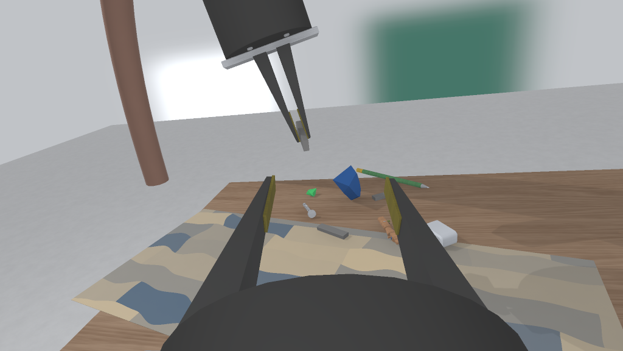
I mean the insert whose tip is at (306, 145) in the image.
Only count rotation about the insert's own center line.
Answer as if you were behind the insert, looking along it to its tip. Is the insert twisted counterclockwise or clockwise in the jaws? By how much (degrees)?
Counterclockwise, 12.2°

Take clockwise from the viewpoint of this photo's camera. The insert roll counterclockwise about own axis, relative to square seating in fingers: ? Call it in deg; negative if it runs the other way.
-12.2
